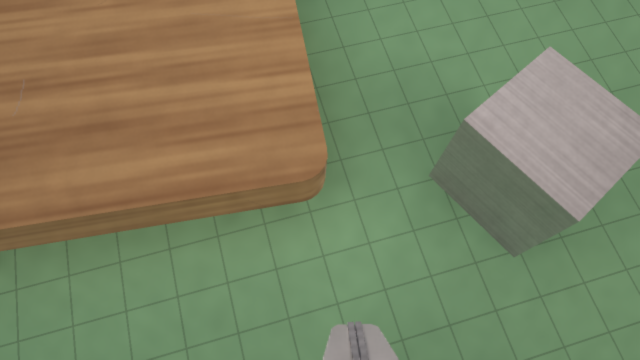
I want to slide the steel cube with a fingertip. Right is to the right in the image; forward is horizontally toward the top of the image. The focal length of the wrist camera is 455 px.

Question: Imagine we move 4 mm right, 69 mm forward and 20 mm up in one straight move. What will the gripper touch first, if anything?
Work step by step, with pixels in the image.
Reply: Path of the gripper's tip: [353, 337] to [372, 3]
Height above the table: 15 mm to 35 mm
Nothing is in the way.
Answer: Nothing

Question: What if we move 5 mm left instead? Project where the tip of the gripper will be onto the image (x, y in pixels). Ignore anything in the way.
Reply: [329, 337]

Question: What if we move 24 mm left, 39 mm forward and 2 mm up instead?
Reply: [247, 155]
